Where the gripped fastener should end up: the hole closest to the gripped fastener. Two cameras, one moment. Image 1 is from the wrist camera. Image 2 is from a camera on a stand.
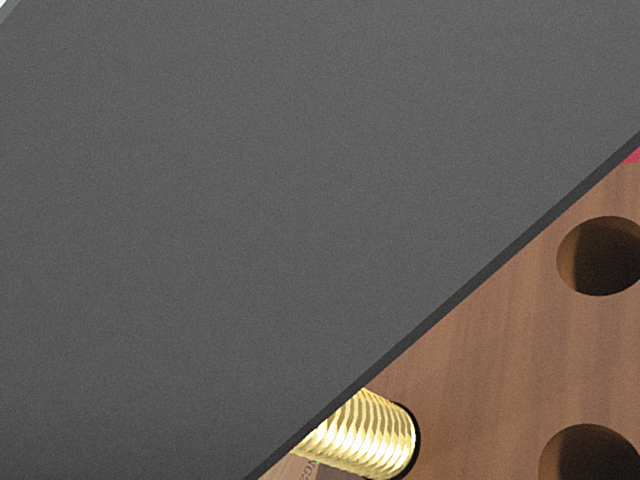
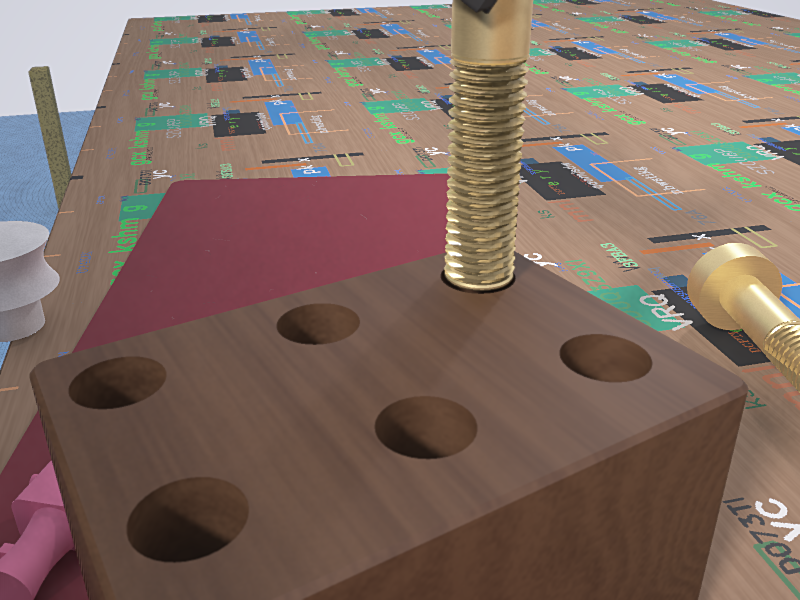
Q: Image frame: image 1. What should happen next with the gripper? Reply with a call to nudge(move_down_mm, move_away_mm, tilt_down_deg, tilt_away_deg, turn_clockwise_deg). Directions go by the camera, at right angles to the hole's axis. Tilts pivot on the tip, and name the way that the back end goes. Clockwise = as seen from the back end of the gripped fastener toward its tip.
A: nudge(0.1, -0.2, 0, 0, 0)
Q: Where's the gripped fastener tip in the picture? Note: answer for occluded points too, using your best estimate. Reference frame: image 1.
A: (384, 441)
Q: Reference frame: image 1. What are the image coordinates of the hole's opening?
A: (384, 442)
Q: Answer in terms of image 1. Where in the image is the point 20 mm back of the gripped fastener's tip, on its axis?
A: (339, 422)
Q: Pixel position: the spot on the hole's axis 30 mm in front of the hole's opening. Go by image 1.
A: (314, 413)
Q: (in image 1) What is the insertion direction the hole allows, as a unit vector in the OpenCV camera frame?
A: [0.60, 0.44, 0.67]
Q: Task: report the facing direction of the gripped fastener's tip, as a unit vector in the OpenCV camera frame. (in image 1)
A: [0.60, 0.45, 0.66]
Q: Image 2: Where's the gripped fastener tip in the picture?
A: (478, 275)
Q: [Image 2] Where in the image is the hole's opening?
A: (477, 276)
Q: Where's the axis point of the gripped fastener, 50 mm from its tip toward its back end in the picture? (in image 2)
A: (487, 100)
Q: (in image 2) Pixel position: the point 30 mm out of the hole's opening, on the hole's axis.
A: (482, 175)
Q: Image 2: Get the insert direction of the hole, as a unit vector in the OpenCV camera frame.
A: [0.01, 0.89, 0.46]
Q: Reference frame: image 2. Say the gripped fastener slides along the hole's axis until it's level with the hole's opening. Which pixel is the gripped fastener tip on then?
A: (478, 276)
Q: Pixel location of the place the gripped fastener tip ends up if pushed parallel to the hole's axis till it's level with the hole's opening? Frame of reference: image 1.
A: (384, 441)
